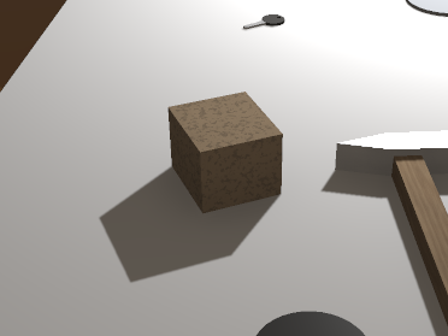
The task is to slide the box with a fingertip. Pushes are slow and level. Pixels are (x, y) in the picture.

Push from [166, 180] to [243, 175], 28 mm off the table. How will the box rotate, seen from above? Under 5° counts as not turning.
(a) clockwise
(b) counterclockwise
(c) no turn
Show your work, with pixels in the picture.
In the picture, it goes mostly right.
The center of mass is at [224, 150].
The push's line passes below the center of mass.
Pushing right, below the center of mass, turns it counterclockwise.
Answer: b
